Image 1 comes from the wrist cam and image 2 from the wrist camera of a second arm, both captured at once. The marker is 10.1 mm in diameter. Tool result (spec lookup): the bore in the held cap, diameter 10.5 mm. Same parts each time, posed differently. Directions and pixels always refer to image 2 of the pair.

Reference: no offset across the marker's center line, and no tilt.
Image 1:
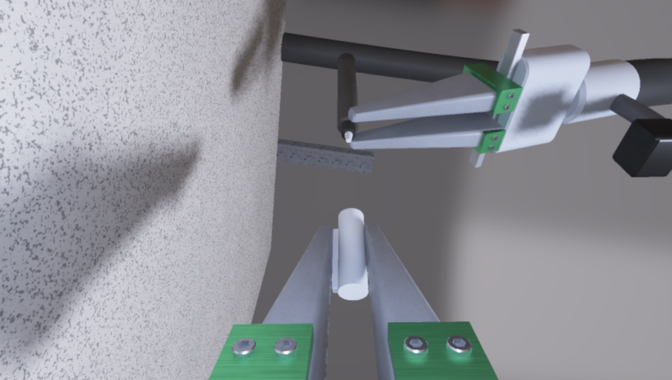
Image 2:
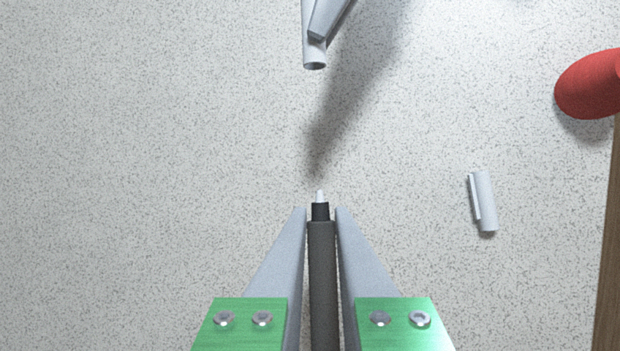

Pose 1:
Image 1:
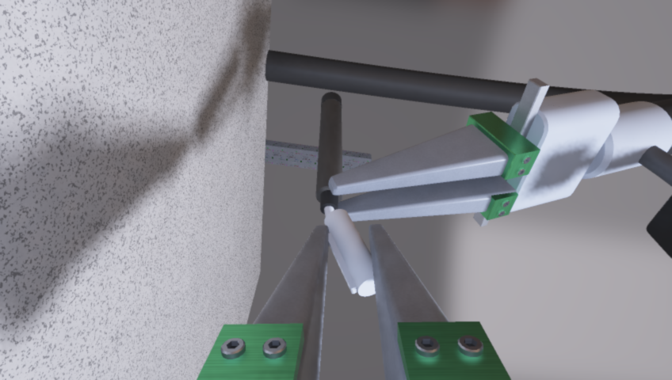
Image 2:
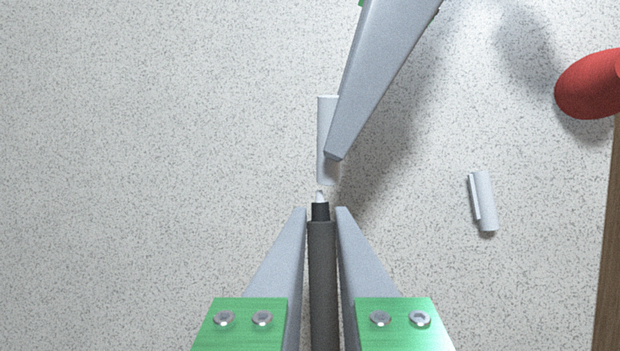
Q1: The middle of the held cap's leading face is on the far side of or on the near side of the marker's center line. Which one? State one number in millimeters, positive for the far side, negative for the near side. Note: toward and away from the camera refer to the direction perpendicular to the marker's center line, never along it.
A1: -4

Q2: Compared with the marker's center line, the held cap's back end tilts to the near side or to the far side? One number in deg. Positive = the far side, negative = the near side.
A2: -21

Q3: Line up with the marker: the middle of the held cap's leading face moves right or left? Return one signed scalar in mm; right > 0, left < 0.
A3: -5

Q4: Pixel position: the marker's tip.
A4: [319, 189]

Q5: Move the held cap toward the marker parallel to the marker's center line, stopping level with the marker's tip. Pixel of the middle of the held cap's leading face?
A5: [328, 189]

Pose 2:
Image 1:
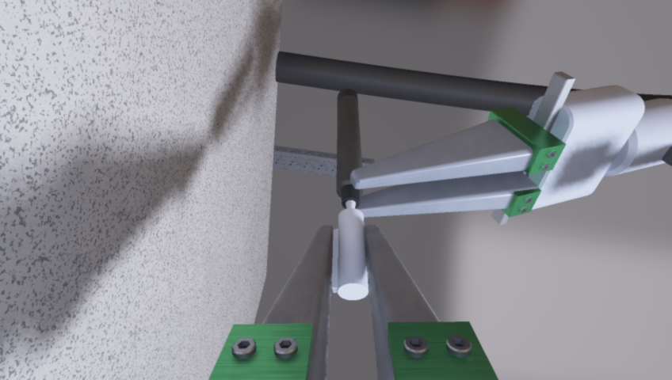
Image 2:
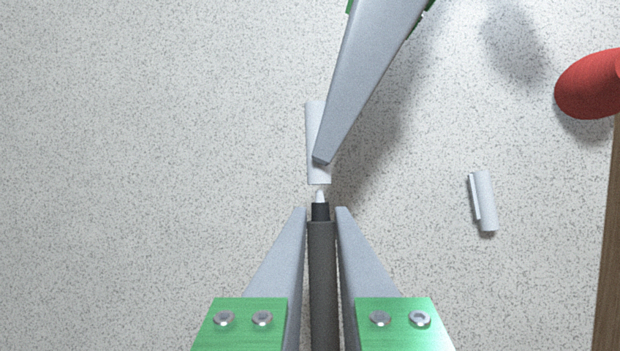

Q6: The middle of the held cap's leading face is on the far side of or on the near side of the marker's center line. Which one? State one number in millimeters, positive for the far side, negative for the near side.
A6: 0

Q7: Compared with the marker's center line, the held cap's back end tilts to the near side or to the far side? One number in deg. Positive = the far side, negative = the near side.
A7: 0

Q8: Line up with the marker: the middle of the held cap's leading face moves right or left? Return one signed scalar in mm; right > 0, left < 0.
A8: 0

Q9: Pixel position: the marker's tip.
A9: [319, 189]

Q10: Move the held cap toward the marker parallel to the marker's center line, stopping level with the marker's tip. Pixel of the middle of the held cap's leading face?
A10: [319, 189]

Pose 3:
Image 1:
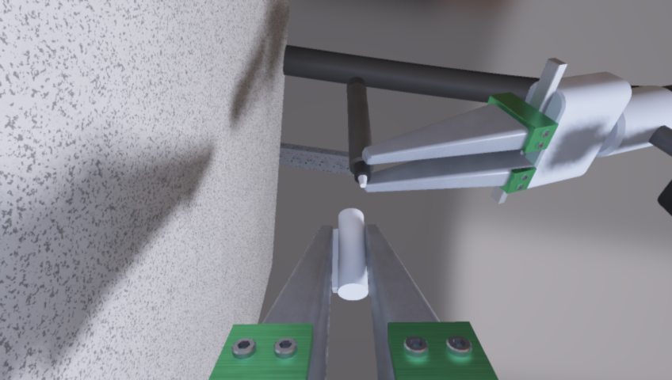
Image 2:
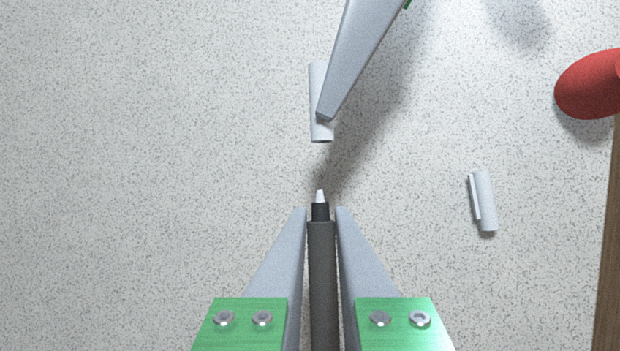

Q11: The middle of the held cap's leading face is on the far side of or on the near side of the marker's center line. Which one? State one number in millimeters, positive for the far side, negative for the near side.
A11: +7

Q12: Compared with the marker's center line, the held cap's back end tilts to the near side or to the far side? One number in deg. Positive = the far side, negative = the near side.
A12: 0

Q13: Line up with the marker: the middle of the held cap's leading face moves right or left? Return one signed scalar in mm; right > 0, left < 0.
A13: -2

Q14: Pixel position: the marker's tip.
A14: [319, 189]

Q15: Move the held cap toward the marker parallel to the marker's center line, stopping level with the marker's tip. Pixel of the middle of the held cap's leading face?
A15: [324, 189]

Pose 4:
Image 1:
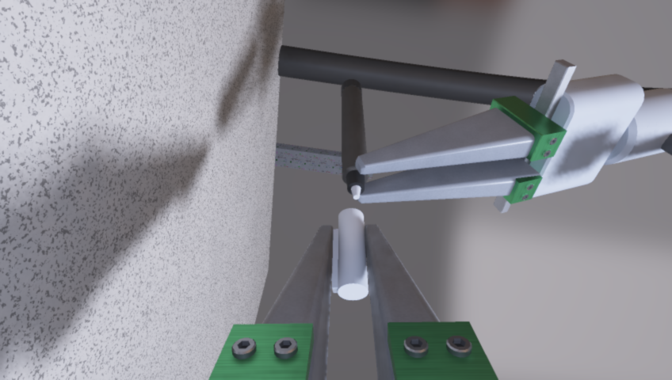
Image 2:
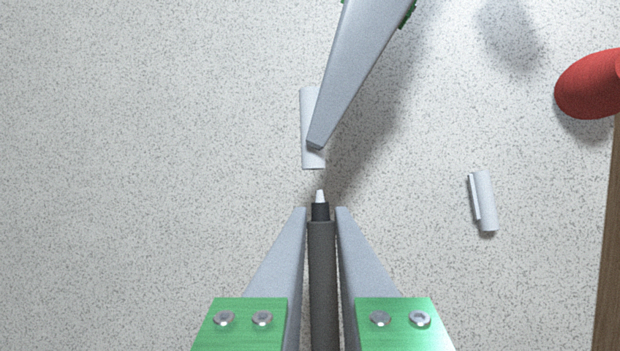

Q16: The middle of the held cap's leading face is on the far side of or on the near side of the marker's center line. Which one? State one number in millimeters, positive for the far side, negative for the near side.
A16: +3

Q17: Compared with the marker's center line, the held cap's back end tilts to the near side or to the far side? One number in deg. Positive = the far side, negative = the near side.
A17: 0

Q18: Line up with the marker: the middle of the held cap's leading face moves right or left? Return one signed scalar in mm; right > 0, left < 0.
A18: +3

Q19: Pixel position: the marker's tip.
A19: [319, 189]

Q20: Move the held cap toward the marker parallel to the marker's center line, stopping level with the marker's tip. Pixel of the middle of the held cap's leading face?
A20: [314, 190]

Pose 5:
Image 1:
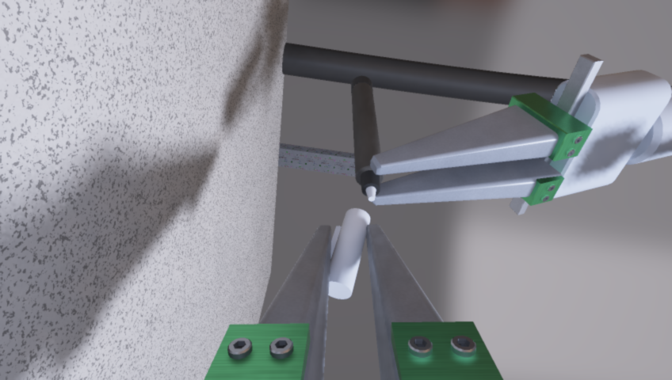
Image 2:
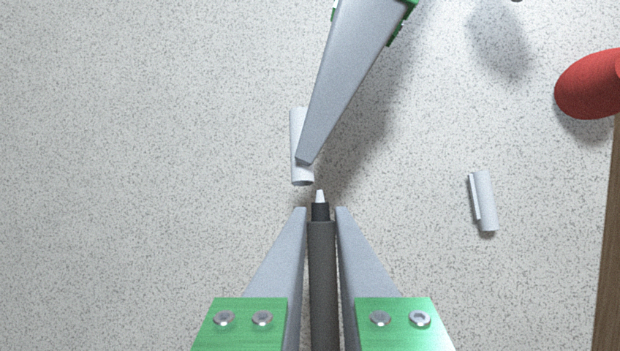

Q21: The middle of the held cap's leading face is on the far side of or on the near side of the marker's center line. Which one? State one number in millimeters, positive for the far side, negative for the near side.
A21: +6

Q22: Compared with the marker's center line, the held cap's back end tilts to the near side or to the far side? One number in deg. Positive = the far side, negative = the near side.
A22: +14

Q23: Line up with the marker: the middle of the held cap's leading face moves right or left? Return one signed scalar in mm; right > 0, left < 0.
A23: +9

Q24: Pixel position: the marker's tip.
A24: [319, 189]

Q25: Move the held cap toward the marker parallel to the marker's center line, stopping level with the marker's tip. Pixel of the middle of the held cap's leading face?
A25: [303, 190]
